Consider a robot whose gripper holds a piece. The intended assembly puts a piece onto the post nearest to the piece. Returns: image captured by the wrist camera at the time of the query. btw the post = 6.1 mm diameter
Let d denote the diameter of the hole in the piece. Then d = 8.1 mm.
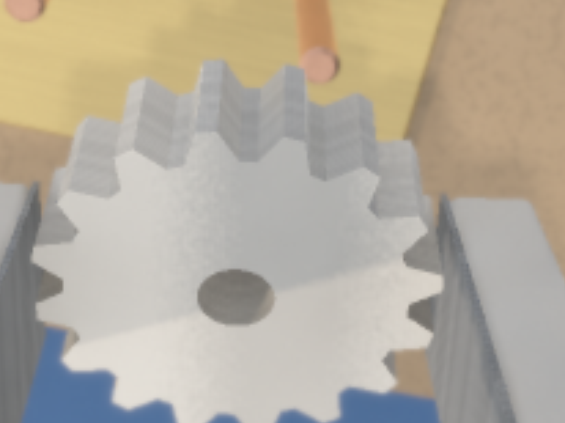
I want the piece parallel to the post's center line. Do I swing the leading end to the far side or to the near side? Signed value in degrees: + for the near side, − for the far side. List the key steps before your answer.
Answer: If it were straight, the piece would be seen about 30° from end-on
It's seen about 41° from end-on
Its tail end leans 41 - 30 = 11° to the far side, so its leading end points to the near side
Final answer: -11

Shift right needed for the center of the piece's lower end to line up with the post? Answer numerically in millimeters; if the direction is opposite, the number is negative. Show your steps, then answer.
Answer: Leading end at (240, 218), post at (320, 67)
Gap along the axis ≈ 46.6 mm
Pushed straight on, it lands at (245, 60)
Its miss has a component of 74.1 px left
Scale that way ≈ 6.65 px/mm
Offset = 74.1 / 6.65 = 11.1 mm
Final answer: 11.1

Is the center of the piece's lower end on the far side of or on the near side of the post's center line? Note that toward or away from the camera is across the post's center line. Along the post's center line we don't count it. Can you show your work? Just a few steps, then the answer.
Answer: Leading end at (240, 218), post at (320, 67)
Gap along the axis ≈ 46.6 mm
Pushed straight on, it lands at (245, 60)
Its miss has a component of 10.2 px to the near side
Scale that way ≈ 6.15 px/mm
Offset = 10.2 / 6.15 = 1.7 mm
Final answer: near side
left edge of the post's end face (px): (305, 68)
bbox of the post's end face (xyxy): [305, 53, 335, 81]
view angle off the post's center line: 23 degrees
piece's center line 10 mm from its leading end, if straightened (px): (239, 266)
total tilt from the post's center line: 11 degrees
